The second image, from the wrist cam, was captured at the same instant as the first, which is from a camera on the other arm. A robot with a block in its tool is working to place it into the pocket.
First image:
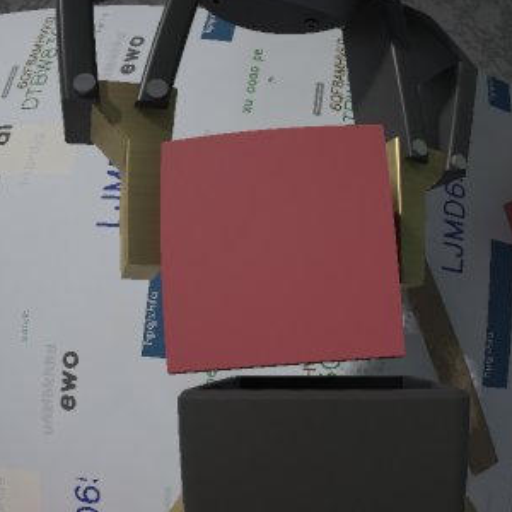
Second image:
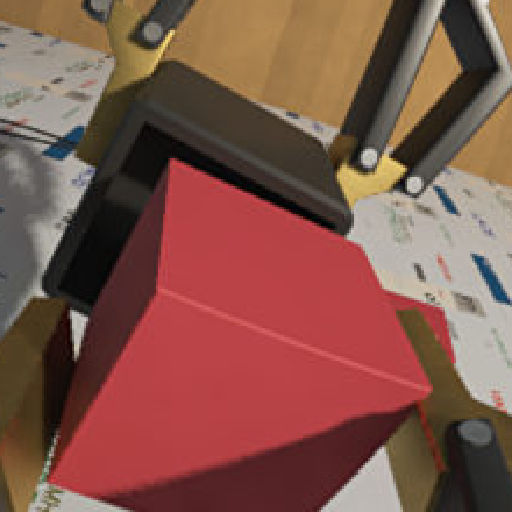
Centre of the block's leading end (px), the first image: [288, 362]
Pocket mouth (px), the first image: [322, 381]
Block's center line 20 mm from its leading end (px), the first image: [282, 275]
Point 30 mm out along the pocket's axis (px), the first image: [322, 250]
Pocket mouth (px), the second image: [190, 260]
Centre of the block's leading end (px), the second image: [220, 287]
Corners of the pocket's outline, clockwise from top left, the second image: [144, 120], [337, 225], [229, 373], [56, 288]
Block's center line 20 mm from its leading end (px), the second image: [223, 345]
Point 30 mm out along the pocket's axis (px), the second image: [177, 342]
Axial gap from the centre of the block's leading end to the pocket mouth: 0.0044 m
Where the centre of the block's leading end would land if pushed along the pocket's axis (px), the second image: [220, 277]
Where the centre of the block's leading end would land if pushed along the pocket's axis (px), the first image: [288, 381]
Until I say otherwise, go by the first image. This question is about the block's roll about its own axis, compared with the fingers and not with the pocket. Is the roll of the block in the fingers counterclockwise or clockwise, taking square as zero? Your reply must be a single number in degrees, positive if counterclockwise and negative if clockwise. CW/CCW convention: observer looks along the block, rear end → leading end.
-26
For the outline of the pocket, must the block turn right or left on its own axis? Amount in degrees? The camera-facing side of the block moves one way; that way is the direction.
2° left
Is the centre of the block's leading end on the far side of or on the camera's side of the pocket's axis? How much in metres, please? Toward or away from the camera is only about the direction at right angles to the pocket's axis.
0.0006 m to the far side
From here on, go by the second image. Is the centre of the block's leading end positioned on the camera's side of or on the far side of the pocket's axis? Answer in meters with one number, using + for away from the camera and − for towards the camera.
0.0034
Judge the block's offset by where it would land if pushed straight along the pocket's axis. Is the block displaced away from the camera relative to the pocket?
Yes
